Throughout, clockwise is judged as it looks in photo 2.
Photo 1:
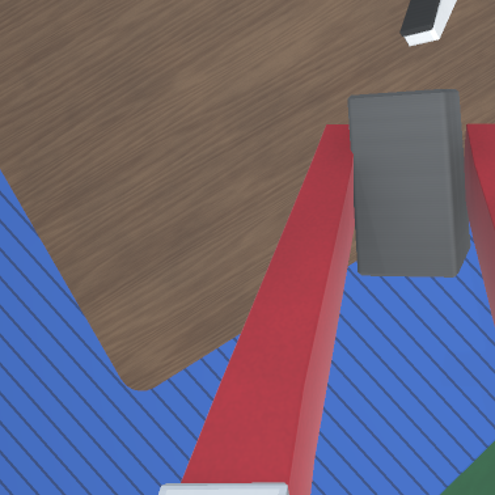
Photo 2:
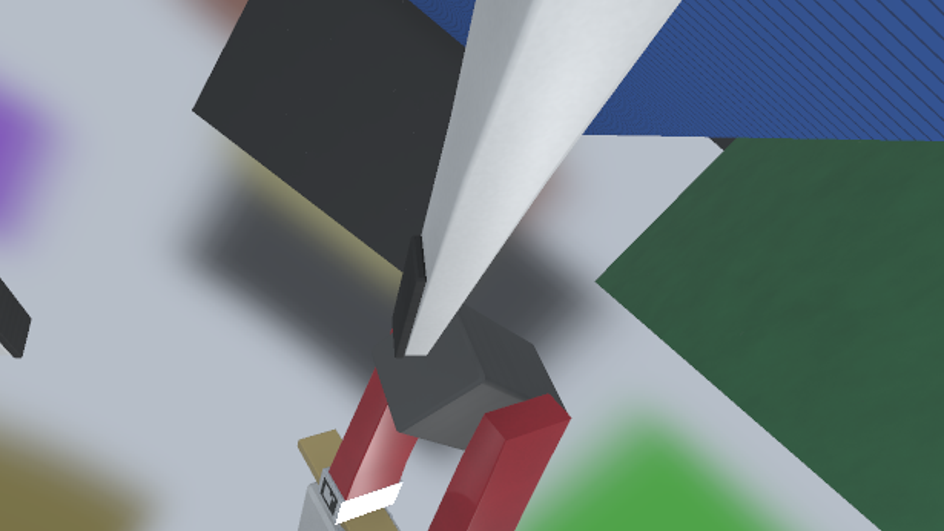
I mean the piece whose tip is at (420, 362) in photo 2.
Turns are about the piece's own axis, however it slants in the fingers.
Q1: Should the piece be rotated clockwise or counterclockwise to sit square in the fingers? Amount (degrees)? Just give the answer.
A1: 15 deg counterclockwise
